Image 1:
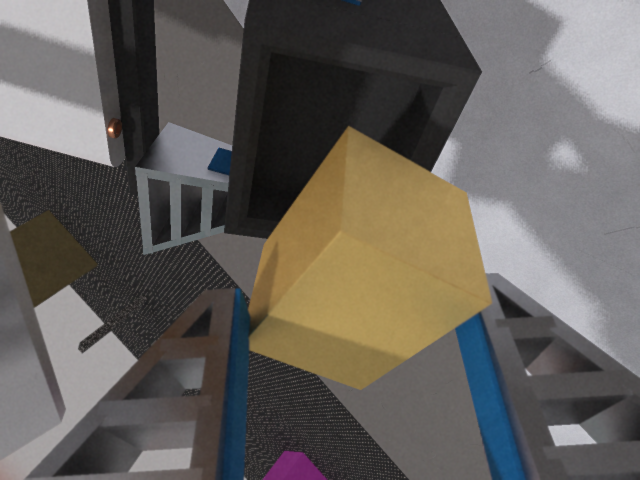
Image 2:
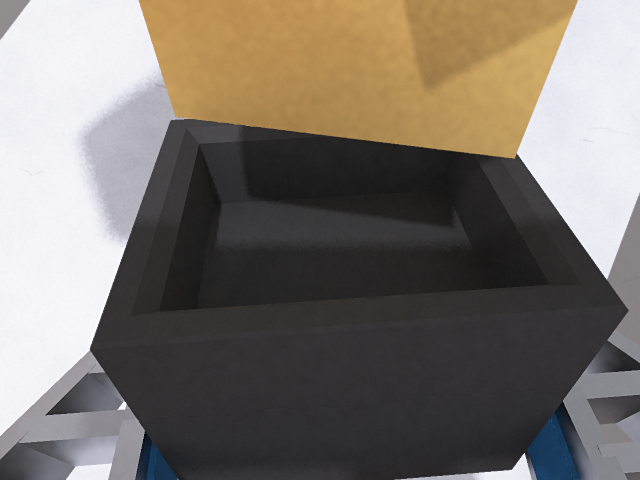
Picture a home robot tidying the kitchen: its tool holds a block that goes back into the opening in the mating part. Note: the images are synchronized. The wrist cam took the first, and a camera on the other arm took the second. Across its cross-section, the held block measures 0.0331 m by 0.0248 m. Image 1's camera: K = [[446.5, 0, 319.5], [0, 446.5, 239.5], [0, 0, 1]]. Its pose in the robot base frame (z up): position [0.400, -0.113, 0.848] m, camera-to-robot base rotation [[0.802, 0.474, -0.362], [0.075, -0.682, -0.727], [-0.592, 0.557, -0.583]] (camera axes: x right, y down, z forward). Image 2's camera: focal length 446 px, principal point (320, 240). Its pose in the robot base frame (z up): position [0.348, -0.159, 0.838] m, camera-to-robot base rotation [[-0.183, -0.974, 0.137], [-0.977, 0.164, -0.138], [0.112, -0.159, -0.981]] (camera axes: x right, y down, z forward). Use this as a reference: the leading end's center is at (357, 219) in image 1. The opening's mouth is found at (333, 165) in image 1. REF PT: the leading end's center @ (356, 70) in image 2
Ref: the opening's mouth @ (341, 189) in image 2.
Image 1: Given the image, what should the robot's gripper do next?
Tilt the block's rear end 6 deg right and 3 deg to the far side, pivoting on its leading end. Turn it 17 deg counterclockwise, as seen from its rear end. Move the block 3.6 mm left and 3.5 mm to the near side. Then slide it straight in.
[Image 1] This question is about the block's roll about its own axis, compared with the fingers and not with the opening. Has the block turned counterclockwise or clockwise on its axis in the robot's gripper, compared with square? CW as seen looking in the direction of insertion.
clockwise
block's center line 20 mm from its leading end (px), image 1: (353, 303)
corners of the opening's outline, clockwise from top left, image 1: (270, 56), (445, 92), (377, 240), (246, 222)
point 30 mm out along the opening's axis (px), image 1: (342, 279)
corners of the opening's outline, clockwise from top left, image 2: (196, 133), (461, 118), (555, 272), (153, 300)
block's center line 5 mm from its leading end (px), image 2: (358, 26)
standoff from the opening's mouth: 13.1 mm
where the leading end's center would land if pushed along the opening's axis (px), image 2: (353, 167)
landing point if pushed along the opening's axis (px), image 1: (352, 177)
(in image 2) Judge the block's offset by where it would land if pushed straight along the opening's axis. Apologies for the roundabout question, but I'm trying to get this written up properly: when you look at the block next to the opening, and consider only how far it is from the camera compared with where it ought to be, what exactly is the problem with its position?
It's too far from the camera
